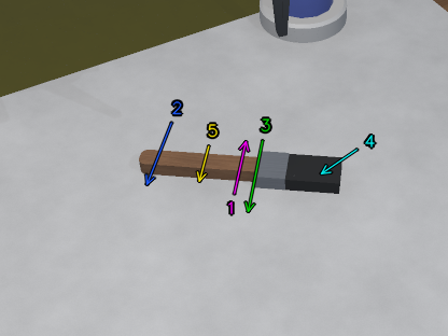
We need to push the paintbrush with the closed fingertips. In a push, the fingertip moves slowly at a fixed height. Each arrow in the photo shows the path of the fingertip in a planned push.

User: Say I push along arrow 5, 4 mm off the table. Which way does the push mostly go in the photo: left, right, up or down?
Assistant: down

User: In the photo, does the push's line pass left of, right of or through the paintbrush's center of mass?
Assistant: Left of it

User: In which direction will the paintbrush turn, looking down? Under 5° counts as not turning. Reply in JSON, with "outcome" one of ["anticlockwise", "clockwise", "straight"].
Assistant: {"outcome": "anticlockwise"}
